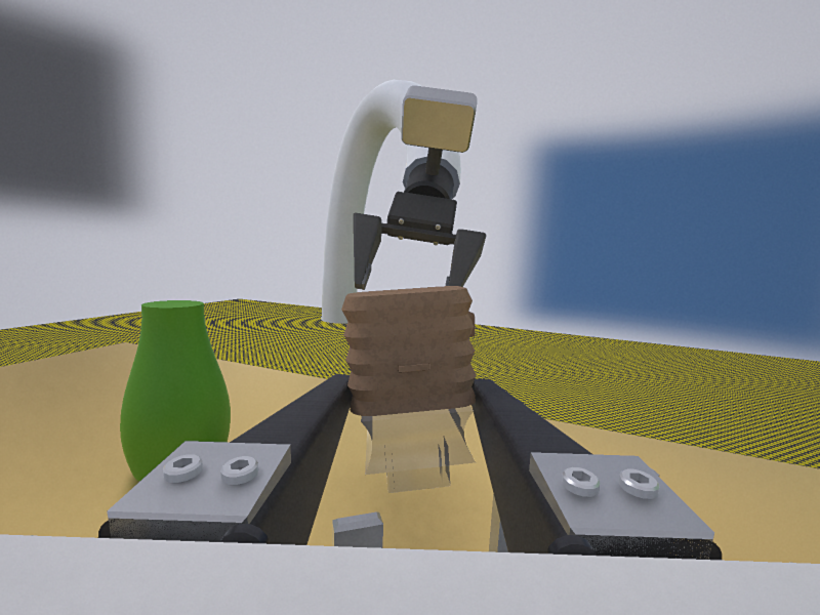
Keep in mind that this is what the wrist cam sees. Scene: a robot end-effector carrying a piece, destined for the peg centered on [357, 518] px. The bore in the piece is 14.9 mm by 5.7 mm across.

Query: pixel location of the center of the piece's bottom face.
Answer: [417, 481]
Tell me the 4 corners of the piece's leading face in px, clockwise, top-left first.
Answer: [386, 476], [445, 469], [450, 486], [387, 494]
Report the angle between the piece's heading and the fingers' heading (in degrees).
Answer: 94°
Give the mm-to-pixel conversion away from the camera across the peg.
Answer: 2.3
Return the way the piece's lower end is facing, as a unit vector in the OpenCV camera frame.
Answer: [0.06, 0.99, 0.11]
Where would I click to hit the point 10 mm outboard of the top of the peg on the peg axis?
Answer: [358, 487]
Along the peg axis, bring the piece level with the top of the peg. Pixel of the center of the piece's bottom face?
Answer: [416, 508]
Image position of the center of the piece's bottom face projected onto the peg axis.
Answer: [358, 489]
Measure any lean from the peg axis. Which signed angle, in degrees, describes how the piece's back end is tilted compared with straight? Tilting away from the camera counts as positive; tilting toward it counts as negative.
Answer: +2°
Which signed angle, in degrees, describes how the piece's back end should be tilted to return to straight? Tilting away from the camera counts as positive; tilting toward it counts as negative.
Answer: -2°
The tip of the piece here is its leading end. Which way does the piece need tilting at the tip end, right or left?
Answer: Left
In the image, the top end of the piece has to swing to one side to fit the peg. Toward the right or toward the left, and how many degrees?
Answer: Toward the right, 6°
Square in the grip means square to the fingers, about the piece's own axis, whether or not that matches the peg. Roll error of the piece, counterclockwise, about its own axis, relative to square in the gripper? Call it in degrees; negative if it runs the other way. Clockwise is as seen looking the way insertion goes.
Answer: +6
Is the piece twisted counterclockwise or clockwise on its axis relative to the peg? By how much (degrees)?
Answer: Clockwise, 12°
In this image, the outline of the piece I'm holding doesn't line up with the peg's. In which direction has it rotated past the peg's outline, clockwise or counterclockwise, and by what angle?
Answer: Clockwise, 12°.
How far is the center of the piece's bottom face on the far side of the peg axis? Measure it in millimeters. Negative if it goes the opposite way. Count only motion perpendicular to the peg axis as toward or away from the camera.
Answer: +5
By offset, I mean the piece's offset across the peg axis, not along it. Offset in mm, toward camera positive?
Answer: -5 mm
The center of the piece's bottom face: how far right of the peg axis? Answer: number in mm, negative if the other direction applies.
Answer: +18
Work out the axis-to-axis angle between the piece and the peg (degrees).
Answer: 6°
